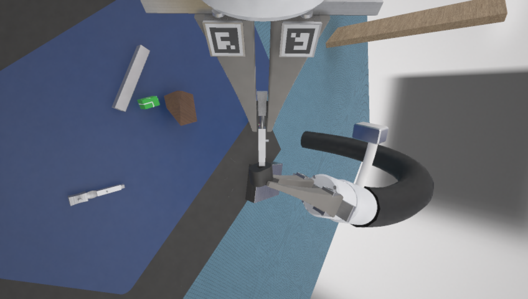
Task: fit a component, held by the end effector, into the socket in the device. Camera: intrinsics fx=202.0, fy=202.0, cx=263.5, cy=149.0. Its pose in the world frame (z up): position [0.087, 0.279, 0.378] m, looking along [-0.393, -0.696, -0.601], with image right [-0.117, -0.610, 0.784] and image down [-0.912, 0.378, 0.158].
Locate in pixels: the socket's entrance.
(260, 166)

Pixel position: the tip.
(261, 164)

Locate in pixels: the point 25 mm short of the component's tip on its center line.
(262, 139)

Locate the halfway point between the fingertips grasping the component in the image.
(262, 129)

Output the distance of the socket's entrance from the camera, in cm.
19.6 cm

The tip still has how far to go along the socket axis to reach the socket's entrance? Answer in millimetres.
3.0 mm

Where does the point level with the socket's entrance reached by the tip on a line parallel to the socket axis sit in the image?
(262, 167)

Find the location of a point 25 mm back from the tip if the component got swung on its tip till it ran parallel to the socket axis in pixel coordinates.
(259, 140)

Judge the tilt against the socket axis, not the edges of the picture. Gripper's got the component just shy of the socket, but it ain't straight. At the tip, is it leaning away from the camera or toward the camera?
Toward

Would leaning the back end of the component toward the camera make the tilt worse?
No

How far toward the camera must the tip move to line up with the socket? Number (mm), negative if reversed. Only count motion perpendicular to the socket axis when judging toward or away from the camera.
-3.0

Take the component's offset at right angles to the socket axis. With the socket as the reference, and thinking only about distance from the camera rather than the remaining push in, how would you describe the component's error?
Closer to the camera than the target

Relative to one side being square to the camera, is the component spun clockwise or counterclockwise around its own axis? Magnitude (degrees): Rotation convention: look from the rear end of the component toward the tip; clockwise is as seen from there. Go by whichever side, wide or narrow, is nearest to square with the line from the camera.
Hard to tell from this view: somewhere between 30.0° clockwise and 49.0° counterclockwise. A closer look or another angle would help.

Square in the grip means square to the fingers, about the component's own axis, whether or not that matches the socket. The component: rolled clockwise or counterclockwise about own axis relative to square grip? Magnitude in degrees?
Unclear from this view: somewhere between 40.0° clockwise and 39.0° counterclockwise. I'd look again from closer, or from another side.

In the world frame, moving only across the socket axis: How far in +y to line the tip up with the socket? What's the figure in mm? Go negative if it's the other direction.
-1.2

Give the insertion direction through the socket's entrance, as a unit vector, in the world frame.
[-1.00, 0.00, -0.03]

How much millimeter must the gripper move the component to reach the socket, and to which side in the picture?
1.6 mm to the left

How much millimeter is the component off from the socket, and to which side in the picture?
1.6 mm to the right

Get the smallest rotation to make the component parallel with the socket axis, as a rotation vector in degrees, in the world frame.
[0, 2, 7]

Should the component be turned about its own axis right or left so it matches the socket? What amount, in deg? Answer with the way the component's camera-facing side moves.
Can't tell exactly from this view: somewhere between 24.0° left and 54.0° right. A closer look or another angle would help.

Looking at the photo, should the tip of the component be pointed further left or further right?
It should be pointed further right.

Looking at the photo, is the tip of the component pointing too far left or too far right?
It's pointing too far left.

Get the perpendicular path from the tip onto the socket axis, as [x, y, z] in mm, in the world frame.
[0.1, -1.2, -3.2]
